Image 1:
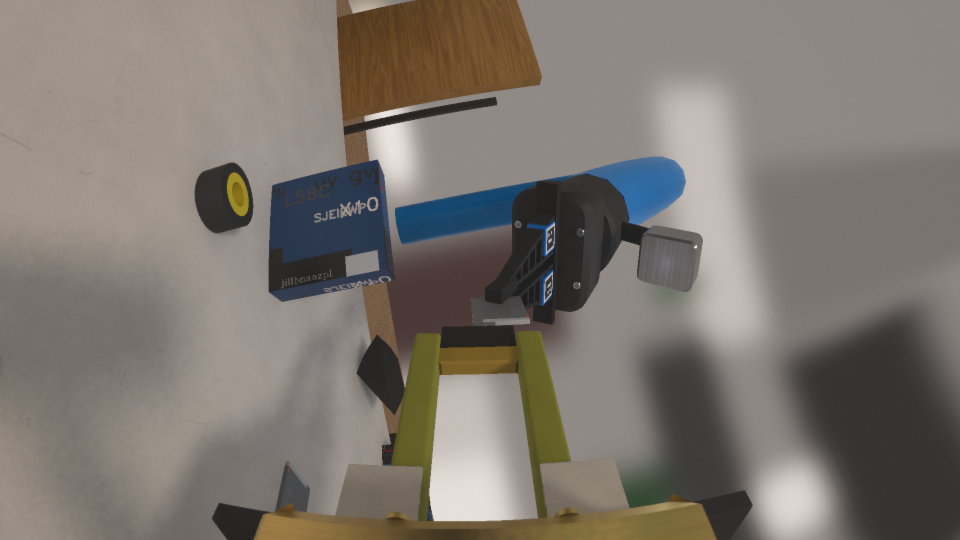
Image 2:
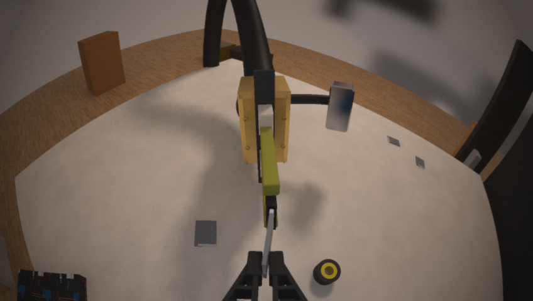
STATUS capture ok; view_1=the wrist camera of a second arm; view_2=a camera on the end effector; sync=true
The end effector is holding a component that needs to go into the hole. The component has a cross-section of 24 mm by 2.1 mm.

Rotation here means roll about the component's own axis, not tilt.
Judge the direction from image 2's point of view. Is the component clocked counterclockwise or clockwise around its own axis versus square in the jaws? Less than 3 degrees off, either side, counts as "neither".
neither
